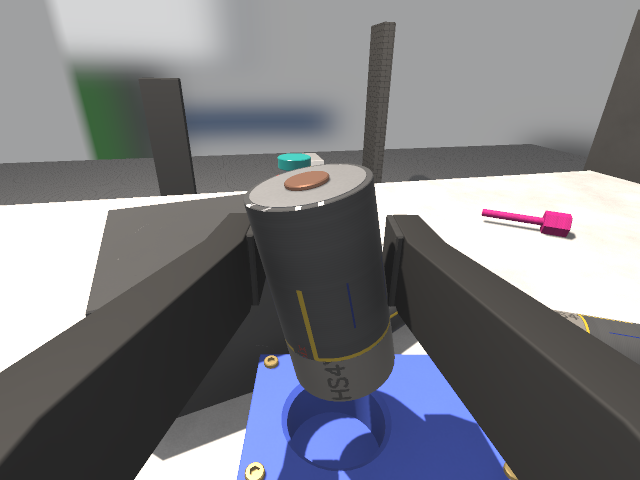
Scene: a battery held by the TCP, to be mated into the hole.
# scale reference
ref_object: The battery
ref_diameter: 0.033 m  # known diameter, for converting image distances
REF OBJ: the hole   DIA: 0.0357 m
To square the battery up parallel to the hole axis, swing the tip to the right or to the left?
left

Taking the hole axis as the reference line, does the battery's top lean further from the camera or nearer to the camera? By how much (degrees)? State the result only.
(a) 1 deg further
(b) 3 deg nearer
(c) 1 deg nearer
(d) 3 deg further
b

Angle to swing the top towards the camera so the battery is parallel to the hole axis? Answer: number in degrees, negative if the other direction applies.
-3
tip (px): (344, 358)
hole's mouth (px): (336, 415)
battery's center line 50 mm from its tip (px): (315, 222)
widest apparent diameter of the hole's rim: 99 px
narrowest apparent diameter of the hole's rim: 87 px
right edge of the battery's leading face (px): (394, 355)
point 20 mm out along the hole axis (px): (338, 374)
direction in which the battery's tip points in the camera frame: [0.18, 0.88, 0.45]
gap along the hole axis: 0.0272 m
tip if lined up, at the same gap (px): (338, 358)
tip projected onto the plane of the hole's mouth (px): (340, 415)
